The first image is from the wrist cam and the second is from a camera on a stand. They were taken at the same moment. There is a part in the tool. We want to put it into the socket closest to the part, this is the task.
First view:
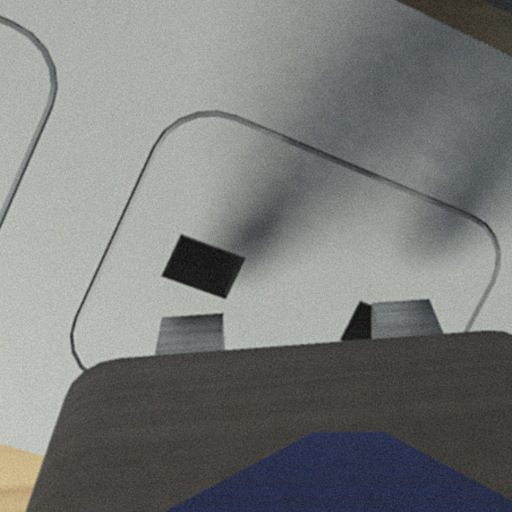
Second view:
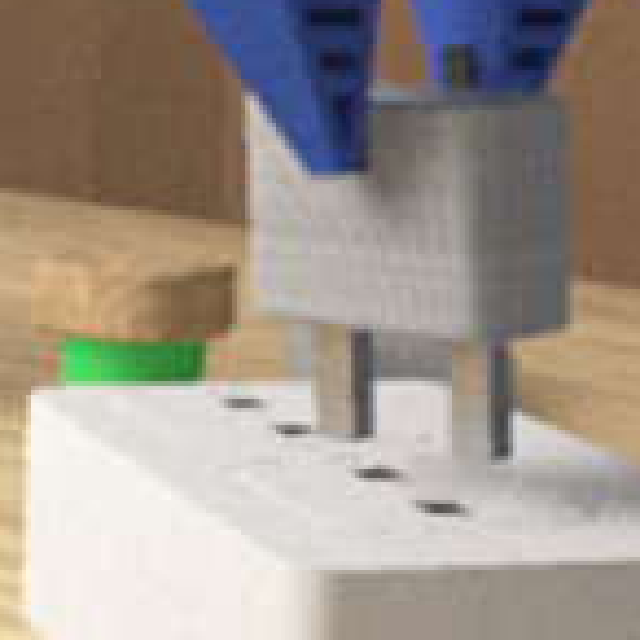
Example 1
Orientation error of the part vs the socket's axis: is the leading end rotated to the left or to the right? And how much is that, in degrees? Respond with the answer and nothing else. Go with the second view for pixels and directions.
4° right
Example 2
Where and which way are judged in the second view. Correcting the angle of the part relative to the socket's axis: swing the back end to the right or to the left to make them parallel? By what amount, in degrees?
4° right
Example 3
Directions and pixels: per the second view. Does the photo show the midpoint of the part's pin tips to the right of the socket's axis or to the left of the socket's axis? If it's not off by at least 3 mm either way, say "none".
none
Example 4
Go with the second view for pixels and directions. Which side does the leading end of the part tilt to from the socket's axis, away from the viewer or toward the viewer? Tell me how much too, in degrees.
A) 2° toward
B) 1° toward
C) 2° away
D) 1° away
C
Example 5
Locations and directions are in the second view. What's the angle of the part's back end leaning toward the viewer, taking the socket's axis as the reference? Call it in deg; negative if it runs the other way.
2
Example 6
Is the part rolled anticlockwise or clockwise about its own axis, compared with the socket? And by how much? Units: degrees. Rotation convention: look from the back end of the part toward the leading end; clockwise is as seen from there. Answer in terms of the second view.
26° anticlockwise
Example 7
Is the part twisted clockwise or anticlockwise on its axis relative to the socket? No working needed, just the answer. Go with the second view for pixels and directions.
anticlockwise
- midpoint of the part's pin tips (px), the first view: (298, 321)
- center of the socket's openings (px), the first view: (294, 299)
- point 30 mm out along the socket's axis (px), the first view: (328, 505)
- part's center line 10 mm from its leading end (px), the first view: (305, 384)
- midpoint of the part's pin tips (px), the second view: (412, 449)
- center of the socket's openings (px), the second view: (409, 490)
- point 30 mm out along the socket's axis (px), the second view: (418, 238)
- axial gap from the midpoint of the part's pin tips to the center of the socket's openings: 4.9 mm
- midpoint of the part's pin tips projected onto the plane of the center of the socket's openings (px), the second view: (410, 490)
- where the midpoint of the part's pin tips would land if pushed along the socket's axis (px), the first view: (294, 298)
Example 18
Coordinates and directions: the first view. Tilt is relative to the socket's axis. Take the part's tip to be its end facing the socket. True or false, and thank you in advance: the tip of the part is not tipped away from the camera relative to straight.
True
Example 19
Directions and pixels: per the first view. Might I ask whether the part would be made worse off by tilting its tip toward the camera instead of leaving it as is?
Yes
